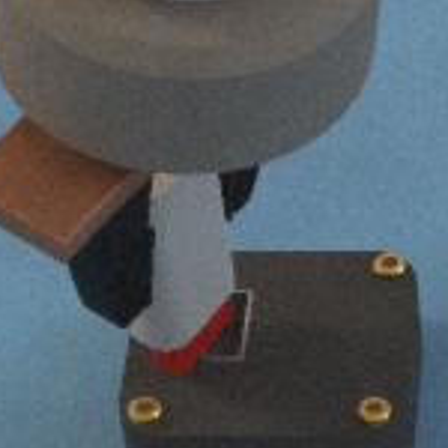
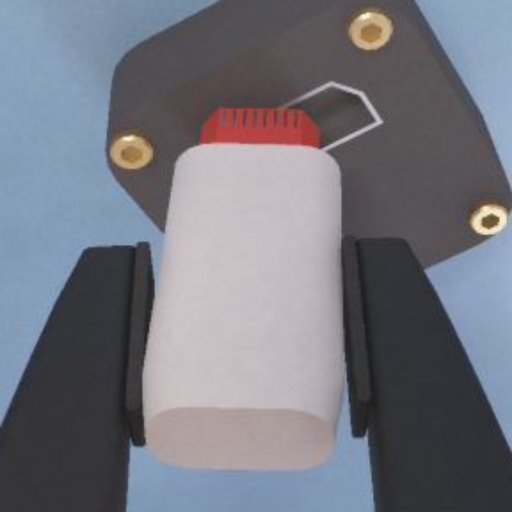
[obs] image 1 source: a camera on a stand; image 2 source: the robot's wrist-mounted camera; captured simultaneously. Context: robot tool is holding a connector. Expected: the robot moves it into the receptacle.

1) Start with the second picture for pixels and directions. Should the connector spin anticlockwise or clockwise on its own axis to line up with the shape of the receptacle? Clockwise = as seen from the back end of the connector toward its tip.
Anticlockwise

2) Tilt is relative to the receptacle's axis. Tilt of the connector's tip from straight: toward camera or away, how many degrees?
Toward, 3°

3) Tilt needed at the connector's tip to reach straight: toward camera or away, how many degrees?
Away, 3°

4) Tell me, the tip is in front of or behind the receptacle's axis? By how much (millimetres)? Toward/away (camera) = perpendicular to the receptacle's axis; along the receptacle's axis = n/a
In front, 2.1 mm

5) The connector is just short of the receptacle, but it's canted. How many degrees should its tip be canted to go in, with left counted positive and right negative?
+7°

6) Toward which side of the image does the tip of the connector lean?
Right
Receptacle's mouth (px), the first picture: (219, 325)
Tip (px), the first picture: (188, 337)
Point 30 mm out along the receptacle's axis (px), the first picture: (202, 203)
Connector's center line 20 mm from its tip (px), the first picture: (176, 266)
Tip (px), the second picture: (260, 130)
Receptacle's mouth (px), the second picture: (310, 125)
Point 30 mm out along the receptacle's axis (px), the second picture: (334, 277)
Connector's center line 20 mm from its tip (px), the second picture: (253, 236)
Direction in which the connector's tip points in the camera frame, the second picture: [0.01, -0.58, 0.82]
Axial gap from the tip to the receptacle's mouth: 2.3 mm
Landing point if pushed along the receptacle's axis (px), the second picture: (259, 120)
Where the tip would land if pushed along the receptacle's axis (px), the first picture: (190, 346)

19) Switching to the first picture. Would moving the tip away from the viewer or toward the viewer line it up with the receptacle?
Away

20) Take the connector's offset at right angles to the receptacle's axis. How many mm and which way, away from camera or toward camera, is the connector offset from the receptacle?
4.7 mm toward the camera.
